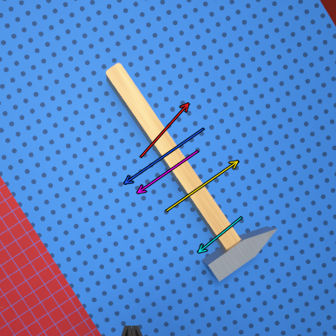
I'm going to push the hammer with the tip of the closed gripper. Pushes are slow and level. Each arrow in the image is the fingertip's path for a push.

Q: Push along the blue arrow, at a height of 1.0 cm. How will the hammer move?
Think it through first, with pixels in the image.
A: The push goes from (203, 128) to (125, 183).
In the image, it goes mostly left.
The center of mass is at (225, 238).
The push's line passes above the center of mass.
Pushing left, above the center of mass, turns it counterclockwise.
Answer: It slides, and turns counterclockwise by about 30° (seen from above).
